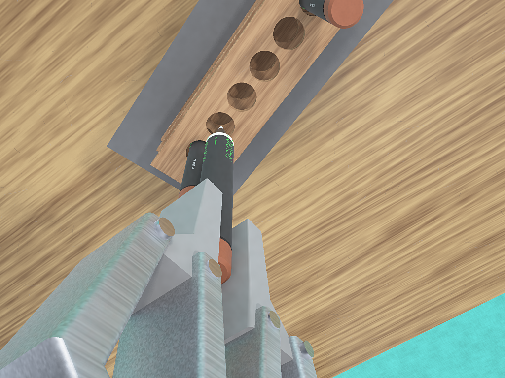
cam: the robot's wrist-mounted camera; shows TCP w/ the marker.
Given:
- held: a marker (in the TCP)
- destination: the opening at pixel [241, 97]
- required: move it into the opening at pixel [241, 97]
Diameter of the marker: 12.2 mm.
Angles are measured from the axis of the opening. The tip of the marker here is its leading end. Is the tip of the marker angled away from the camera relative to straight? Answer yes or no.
no

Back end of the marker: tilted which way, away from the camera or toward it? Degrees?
Away from the camera, 5°

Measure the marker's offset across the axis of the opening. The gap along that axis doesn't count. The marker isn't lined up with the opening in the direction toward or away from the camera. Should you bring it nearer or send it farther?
Nearer

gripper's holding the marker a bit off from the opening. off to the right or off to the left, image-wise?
to the left

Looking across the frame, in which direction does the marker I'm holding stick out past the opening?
To the left.

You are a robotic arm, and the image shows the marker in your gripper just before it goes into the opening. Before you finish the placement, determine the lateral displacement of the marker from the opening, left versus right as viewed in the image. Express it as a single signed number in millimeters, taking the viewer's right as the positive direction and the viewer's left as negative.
-10 mm
